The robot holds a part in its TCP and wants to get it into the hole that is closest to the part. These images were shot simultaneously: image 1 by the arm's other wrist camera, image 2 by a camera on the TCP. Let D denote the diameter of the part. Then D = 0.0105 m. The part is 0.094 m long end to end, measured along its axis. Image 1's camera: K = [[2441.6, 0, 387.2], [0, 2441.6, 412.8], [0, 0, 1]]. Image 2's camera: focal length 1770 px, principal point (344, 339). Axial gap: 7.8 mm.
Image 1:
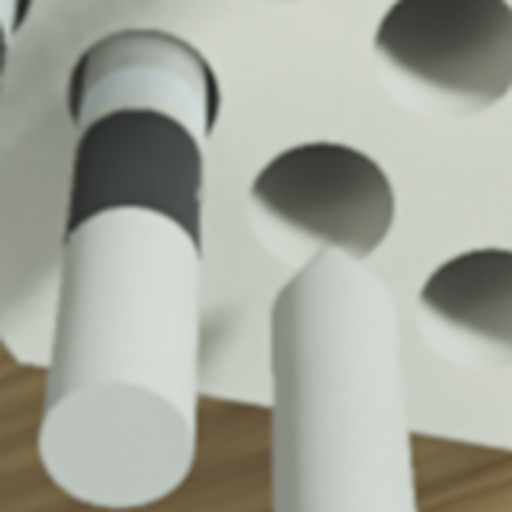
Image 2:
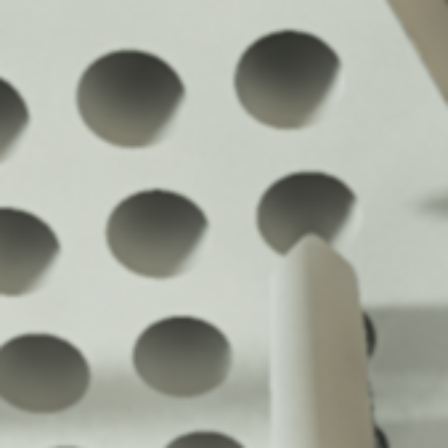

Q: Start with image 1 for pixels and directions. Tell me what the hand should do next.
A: It's lined up and straight, so guide it straight in.

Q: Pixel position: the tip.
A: (330, 259)

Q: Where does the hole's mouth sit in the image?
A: (321, 207)

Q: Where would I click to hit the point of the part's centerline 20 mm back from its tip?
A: (337, 388)

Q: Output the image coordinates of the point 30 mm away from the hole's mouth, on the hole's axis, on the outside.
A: (330, 396)

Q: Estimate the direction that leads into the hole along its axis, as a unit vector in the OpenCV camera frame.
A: [-0.05, -0.57, 0.82]

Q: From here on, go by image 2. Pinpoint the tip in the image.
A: (311, 243)

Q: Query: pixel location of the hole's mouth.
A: (308, 216)

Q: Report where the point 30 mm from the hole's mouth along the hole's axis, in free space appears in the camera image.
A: (316, 356)

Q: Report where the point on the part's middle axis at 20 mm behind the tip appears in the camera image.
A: (317, 338)

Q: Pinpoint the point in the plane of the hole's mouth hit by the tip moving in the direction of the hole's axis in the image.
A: (309, 210)

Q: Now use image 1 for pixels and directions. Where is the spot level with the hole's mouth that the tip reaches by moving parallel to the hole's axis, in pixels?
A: (327, 213)

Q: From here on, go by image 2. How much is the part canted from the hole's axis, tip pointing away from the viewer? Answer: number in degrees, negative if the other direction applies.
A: 0
